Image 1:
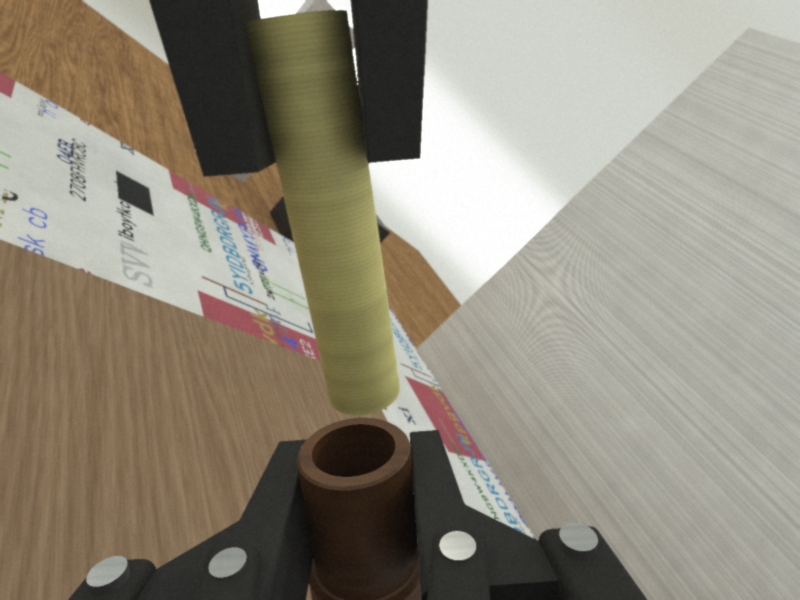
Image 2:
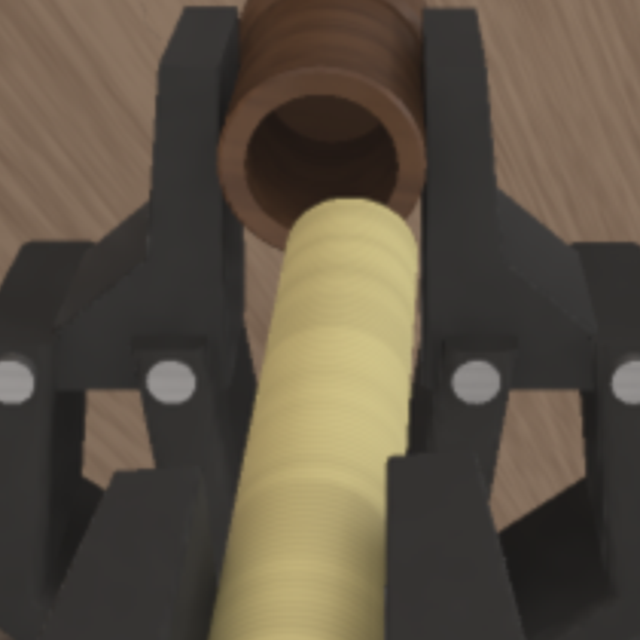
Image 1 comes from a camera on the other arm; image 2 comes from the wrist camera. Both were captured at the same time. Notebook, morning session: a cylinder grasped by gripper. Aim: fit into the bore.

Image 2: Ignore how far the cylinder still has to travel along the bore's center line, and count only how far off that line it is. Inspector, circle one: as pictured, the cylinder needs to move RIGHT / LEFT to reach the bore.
Left
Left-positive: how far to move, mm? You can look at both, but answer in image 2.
3.3 mm
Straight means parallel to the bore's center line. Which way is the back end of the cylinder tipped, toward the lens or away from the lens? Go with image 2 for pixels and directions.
Away from the lens
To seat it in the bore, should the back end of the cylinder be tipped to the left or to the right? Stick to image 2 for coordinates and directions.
right
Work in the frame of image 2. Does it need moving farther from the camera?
No.
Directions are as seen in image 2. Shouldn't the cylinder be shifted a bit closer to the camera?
Yes
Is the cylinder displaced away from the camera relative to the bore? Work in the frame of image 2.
Yes
